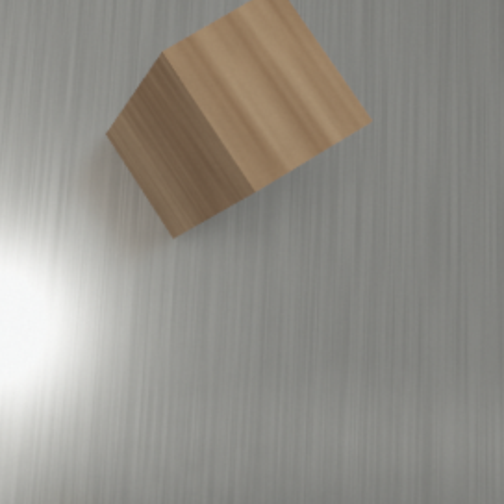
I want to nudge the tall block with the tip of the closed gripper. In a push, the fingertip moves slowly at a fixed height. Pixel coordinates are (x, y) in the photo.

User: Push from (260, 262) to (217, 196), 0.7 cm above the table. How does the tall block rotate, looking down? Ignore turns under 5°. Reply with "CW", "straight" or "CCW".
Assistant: straight
